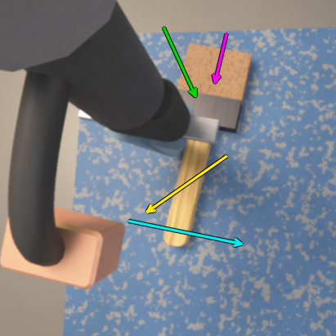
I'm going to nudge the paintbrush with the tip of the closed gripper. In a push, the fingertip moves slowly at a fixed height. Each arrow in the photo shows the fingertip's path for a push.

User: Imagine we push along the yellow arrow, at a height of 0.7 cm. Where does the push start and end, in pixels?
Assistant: From (226, 156) to (147, 211)

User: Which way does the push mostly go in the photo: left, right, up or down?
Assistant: left

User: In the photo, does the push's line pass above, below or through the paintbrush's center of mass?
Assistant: Below it

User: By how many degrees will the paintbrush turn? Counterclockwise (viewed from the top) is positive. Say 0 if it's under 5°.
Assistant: -20
